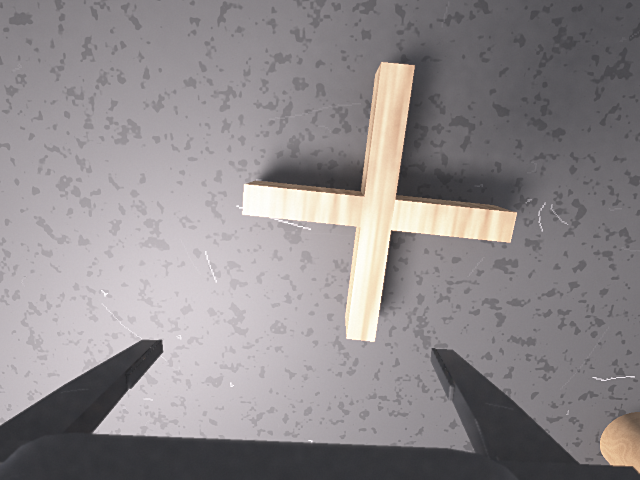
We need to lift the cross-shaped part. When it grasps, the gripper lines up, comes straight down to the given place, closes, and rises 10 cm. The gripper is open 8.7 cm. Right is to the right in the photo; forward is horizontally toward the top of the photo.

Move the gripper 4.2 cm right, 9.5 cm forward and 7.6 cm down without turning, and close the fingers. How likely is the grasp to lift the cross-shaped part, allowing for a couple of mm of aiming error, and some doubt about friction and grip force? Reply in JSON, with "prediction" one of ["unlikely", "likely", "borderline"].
{"prediction": "likely"}
